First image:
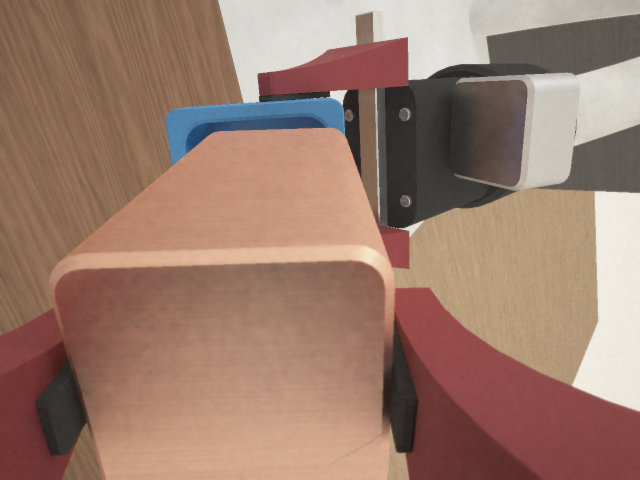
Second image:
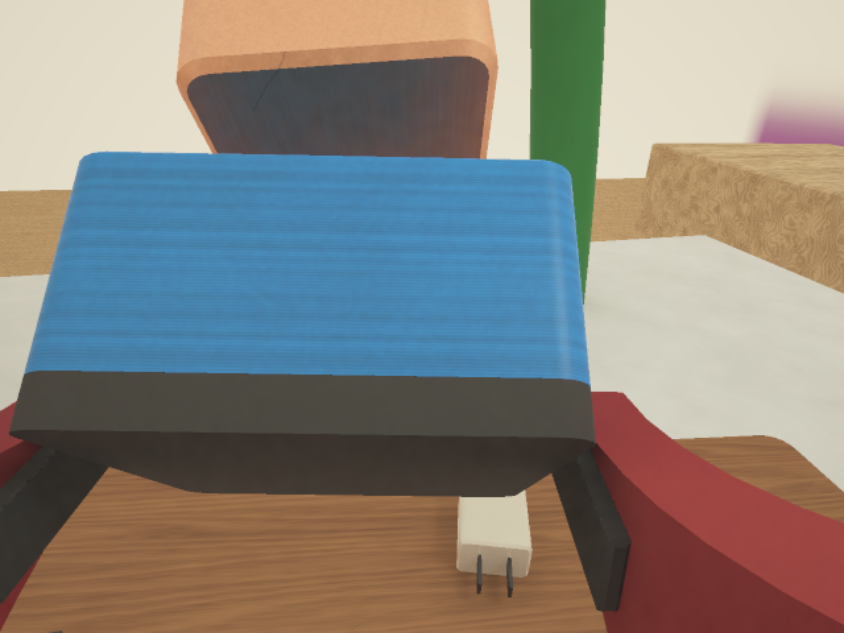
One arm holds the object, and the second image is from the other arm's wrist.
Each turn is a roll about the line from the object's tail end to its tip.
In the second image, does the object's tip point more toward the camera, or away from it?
Toward
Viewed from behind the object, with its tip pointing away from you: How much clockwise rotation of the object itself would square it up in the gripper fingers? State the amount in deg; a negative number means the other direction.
2
